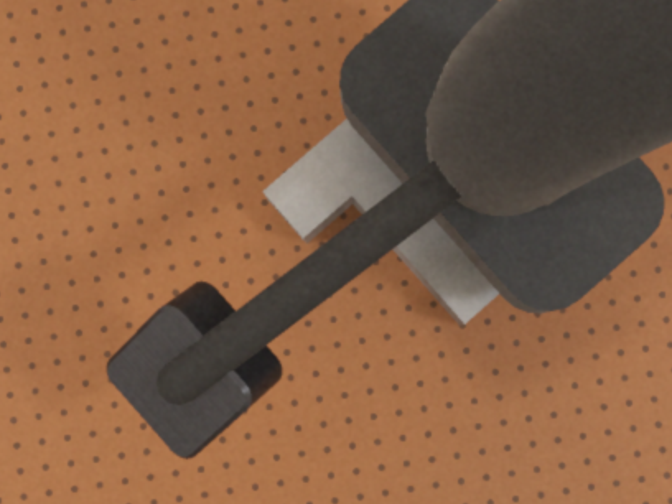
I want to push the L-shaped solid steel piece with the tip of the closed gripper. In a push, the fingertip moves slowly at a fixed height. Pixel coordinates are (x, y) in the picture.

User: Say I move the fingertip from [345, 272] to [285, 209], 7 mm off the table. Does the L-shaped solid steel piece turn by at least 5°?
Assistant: Yes.
